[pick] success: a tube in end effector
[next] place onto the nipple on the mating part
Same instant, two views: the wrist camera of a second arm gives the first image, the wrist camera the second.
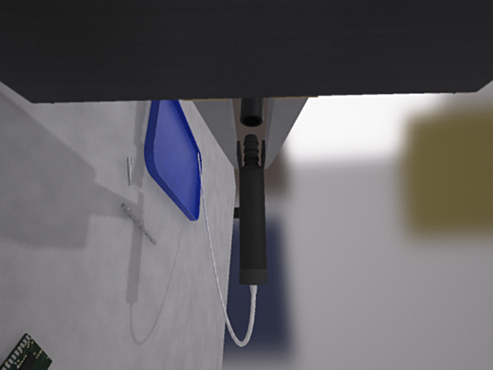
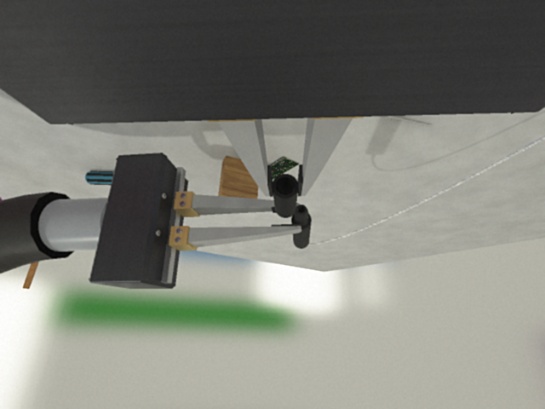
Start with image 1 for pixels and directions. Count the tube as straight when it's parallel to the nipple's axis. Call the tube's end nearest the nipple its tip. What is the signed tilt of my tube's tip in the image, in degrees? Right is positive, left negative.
-3.7°
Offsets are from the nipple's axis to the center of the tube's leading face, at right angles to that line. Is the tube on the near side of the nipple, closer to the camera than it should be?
Yes
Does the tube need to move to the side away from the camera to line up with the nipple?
Yes
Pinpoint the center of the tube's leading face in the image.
[251, 121]
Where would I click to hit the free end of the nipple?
[250, 136]
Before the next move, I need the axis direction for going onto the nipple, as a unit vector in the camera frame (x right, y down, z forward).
[0.01, 0.96, -0.28]
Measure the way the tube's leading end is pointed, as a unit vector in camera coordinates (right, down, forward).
[-0.06, 0.94, -0.33]
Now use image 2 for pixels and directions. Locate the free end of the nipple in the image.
[301, 209]
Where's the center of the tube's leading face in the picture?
[285, 207]
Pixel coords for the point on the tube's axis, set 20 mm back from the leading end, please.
[285, 200]
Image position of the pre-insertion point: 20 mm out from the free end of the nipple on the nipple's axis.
[301, 200]
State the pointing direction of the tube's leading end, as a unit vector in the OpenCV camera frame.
[0.05, 0.30, 0.95]
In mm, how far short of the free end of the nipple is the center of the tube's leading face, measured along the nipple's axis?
6.3 mm
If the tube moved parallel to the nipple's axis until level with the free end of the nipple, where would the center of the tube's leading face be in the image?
[285, 210]
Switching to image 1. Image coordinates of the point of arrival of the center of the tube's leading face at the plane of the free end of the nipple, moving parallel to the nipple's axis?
[251, 128]
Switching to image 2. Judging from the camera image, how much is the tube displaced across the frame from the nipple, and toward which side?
12.8 mm toward the left
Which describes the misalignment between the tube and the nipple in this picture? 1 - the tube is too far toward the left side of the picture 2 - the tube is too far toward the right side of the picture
1
